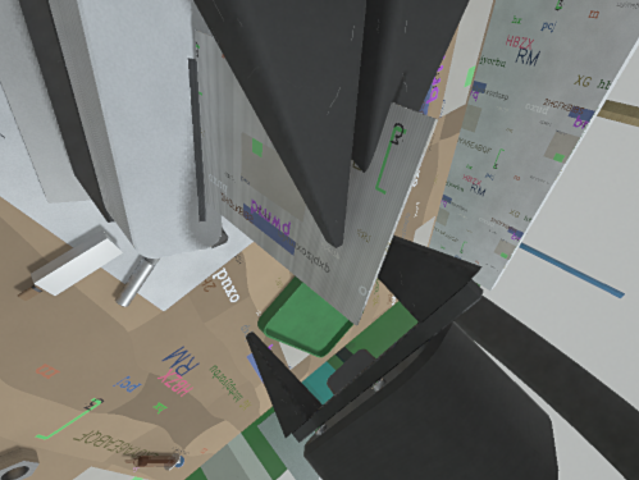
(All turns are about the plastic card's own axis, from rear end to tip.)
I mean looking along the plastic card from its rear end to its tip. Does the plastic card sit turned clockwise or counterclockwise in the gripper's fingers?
clockwise
